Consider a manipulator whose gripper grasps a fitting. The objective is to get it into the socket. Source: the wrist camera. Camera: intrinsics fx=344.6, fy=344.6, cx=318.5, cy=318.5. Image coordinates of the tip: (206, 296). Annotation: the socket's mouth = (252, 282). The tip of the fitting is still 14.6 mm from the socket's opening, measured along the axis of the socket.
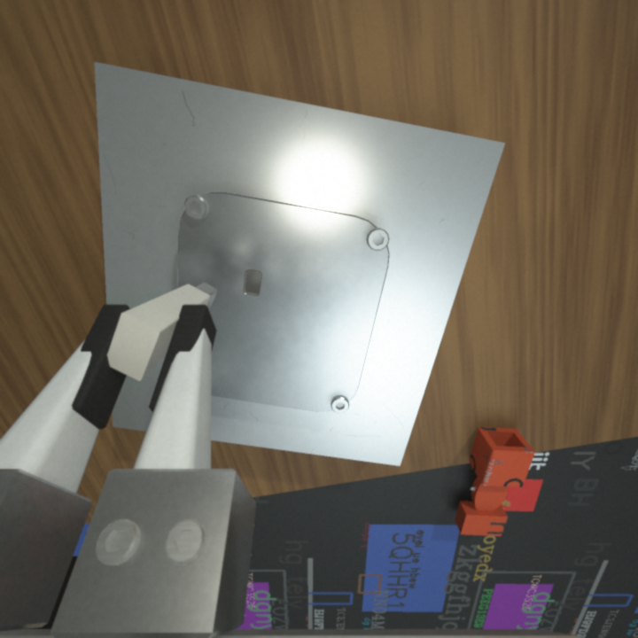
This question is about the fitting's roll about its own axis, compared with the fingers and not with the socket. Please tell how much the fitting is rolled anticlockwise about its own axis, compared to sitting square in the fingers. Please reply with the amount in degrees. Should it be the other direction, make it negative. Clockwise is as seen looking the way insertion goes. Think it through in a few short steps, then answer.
Across its tip, its midline runs from (199, 292) to (213, 300)
Square in the fingers, that would run from (198, 296) to (214, 297)
So it's rolled about 28° clockwise
Final answer: -28
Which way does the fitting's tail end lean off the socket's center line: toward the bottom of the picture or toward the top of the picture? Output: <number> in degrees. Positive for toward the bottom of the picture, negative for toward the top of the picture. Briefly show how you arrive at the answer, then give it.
Tip at (206, 296)
30 mm back along its center line: (145, 338)
If it were straight, that would be at (159, 341)
The difference has a component of 2.8 px toward the top of the picture
At about 4.72 px/mm, that's 2.8 / 4.72 = 0.6 mm
Its tail end leans asin(0.6 / 30) = 1° that way, so its tip points toward the bottom of the picture
Final answer: -1
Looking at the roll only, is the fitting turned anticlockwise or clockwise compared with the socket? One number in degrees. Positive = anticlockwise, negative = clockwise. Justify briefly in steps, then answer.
Across its tip, its midline runs from (199, 292) to (213, 300)
Matched to the socket, that would run from (198, 295) to (214, 298)
So it's rolled about 19° clockwise
Final answer: -19
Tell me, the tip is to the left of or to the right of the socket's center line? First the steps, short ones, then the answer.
Tip at (206, 296), socket at (252, 282)
Gap along the axis ≈ 14.6 mm
Pushed straight in, it lands at (220, 283)
Its miss has a component of 32.1 px to the left
Scale that way ≈ 3.15 px/mm
Offset = 32.1 / 3.15 = 10.2 mm
Final answer: left
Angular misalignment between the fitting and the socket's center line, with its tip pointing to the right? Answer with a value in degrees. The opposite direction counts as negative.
5
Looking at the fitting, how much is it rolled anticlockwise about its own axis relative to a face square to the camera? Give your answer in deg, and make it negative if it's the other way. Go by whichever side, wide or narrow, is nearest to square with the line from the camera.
28
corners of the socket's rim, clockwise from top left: (245, 269), (261, 272), (258, 295), (243, 293)
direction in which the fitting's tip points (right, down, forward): [0.10, -0.34, 0.94]
